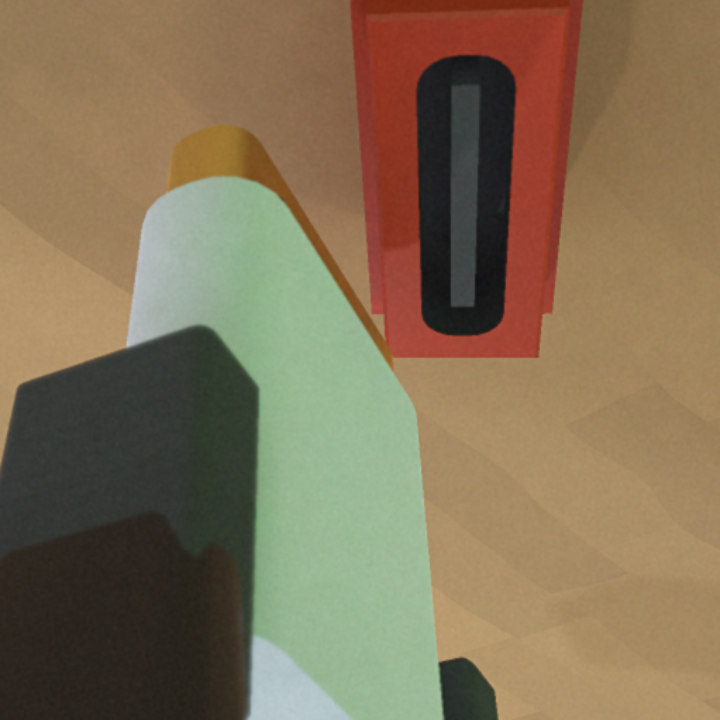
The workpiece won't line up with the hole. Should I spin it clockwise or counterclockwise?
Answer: Spin it 20° clockwise.
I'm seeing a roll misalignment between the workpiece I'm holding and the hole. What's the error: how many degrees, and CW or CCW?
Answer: 20° CCW
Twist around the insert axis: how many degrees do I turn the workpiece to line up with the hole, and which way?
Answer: 20°, clockwise
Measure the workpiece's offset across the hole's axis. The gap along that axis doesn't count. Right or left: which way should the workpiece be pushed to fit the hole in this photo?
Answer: It should be pushed to the right.
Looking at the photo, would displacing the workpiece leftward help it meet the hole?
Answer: No
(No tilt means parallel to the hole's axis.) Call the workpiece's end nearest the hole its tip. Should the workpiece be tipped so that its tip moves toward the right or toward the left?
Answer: Its tip should move toward the right.
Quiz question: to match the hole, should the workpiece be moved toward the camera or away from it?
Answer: Toward it
